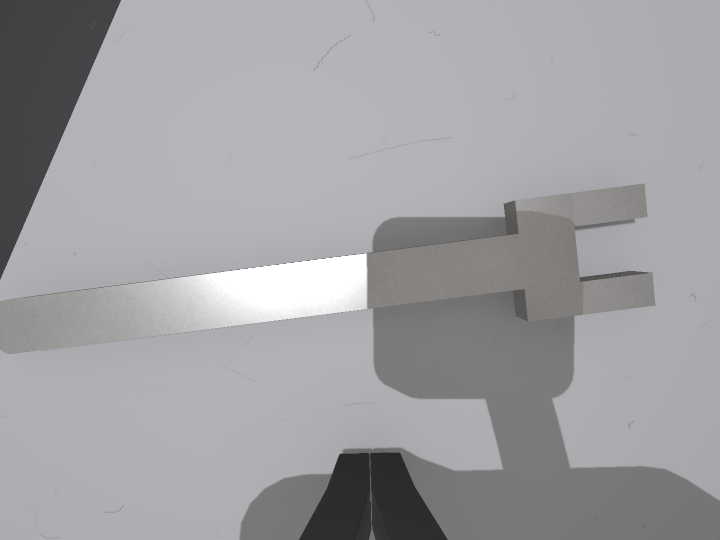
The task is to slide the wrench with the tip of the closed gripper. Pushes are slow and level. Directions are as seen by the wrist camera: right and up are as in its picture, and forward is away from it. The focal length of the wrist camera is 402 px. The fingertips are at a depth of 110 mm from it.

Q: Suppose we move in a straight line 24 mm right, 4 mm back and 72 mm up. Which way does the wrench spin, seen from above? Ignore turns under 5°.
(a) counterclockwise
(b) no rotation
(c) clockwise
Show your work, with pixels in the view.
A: The push goes from (370, 472) to (461, 206).
In the view, it goes mostly up.
The center of mass is at (348, 282).
The push's line passes right of the center of mass.
Pushing up, right of the center of mass, turns it counterclockwise.
Answer: a
